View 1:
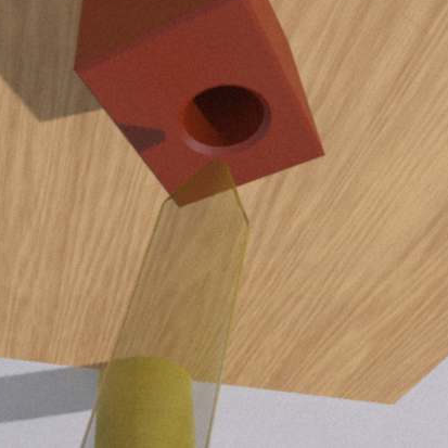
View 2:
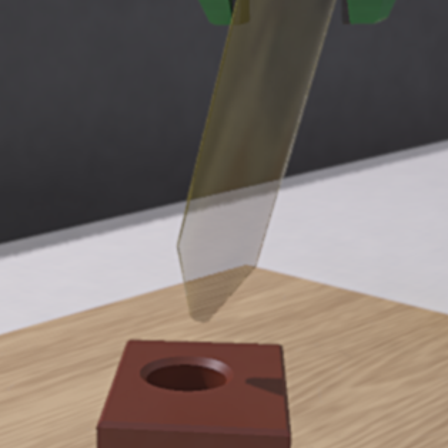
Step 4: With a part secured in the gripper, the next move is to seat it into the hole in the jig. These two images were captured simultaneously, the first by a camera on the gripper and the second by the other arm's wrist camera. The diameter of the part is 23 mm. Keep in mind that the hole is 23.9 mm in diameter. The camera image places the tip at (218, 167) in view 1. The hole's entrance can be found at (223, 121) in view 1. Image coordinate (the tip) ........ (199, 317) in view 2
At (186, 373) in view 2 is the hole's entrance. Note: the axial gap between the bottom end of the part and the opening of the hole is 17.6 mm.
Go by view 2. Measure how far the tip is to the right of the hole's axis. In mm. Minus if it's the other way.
3.7
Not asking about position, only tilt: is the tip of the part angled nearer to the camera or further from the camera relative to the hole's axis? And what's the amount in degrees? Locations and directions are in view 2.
8.8 degrees further
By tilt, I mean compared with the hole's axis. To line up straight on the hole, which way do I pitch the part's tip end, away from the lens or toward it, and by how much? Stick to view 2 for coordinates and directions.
Toward the lens, 8.8°
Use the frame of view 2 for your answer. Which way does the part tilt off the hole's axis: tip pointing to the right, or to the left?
Left
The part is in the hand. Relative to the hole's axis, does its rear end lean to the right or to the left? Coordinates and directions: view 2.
Right
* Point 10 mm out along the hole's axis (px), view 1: (227, 144)
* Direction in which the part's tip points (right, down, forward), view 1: [0.30, -0.65, 0.70]
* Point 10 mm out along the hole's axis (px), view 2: (186, 341)
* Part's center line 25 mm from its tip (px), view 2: (220, 239)
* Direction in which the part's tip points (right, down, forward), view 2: [-0.17, 0.86, 0.48]
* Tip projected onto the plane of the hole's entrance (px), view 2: (198, 373)
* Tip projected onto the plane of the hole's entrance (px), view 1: (212, 126)
